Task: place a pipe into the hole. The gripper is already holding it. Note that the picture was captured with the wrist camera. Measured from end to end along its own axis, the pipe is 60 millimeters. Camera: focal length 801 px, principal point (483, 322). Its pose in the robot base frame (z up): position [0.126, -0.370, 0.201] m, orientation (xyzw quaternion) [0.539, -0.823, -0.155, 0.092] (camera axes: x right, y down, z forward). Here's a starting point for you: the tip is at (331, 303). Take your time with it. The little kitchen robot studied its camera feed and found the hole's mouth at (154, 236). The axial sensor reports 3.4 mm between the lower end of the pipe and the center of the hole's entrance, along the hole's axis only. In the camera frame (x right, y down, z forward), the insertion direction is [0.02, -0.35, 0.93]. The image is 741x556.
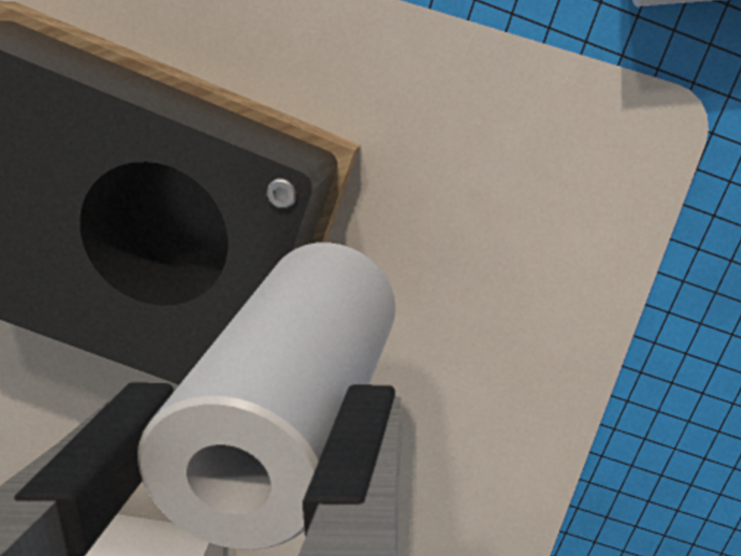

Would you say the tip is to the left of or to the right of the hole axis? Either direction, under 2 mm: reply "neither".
right
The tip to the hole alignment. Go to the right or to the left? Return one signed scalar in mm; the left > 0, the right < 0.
37.2
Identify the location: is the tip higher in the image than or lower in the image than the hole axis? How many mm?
13.7 mm lower
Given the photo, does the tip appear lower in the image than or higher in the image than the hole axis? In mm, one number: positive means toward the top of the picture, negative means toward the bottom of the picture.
-13.7
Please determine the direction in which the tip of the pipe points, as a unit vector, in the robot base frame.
[0.07, -0.10, -0.99]
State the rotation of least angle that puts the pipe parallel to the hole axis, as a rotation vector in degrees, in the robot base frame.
[5, 4, 0]
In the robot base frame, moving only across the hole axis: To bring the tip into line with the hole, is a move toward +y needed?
yes
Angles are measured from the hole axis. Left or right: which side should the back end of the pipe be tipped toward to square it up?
Right
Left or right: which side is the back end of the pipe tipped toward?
Left
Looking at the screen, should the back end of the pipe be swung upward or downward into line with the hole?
upward
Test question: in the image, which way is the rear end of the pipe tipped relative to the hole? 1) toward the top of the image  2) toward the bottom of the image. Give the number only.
2
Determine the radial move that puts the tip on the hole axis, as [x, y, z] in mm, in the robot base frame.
[27.5, 28.6, 0.0]
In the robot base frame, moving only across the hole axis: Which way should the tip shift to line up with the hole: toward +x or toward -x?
+x
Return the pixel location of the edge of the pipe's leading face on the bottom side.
(337, 360)
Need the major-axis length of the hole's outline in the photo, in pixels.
157
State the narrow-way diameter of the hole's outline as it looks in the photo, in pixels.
134
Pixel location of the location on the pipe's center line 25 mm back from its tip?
(298, 360)
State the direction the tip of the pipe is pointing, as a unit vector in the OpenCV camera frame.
[0.08, -0.44, 0.89]
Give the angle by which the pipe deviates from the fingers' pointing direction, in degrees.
7
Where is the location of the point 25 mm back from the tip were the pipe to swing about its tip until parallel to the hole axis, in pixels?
(305, 349)
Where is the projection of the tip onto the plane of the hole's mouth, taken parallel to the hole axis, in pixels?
(334, 298)
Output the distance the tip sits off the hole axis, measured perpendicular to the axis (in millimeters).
39.7
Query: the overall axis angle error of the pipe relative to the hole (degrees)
7
